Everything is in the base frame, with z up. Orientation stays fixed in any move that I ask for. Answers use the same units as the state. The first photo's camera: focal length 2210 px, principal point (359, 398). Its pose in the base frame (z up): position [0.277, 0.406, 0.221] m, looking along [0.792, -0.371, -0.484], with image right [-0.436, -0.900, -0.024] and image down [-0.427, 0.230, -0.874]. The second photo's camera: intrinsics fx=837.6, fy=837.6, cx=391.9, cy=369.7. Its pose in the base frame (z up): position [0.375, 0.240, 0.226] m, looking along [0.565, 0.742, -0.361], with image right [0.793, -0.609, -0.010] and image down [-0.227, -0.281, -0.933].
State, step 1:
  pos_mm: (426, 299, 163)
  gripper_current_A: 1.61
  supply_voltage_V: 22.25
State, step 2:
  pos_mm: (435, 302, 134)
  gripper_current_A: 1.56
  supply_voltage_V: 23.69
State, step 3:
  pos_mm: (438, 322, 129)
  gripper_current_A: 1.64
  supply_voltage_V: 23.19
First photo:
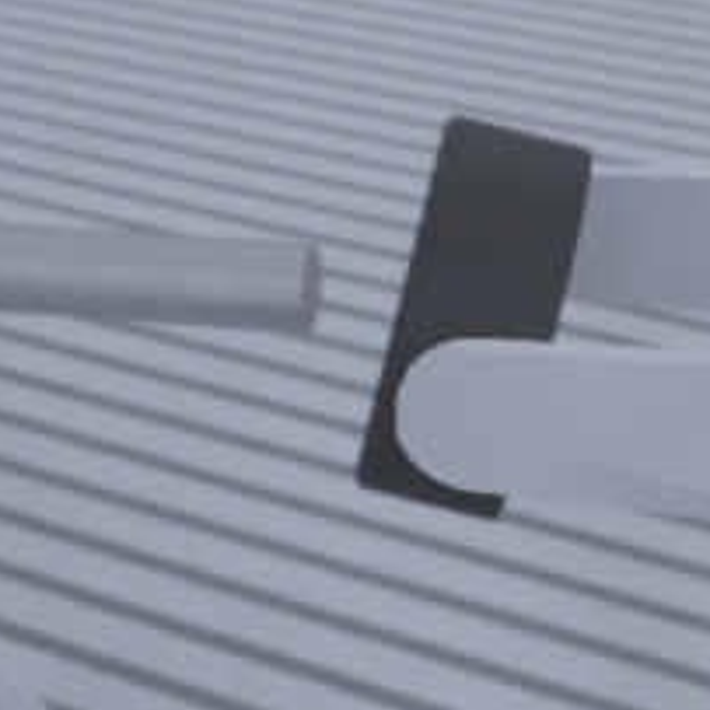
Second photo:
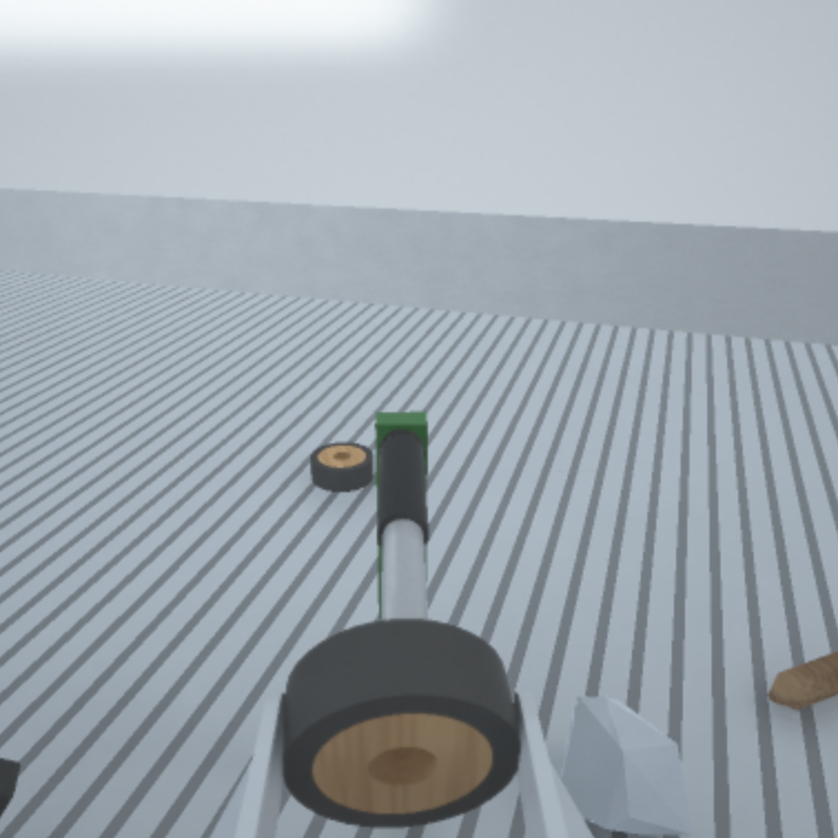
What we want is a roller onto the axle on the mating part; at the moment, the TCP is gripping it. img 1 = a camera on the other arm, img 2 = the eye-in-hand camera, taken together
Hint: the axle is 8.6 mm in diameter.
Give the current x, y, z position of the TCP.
(438, 322, 129)

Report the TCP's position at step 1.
(426, 299, 163)
